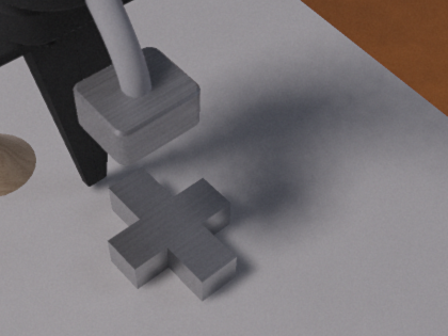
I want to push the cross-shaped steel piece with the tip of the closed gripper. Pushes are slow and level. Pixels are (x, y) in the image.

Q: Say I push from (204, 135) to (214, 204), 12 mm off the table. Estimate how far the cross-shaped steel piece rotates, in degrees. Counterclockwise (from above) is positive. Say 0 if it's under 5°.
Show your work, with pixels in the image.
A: In the image, it goes mostly down.
The center of mass is at (171, 232).
The push's line passes right of the center of mass.
Pushing down, right of the center of mass, turns it clockwise.
Answer: -17
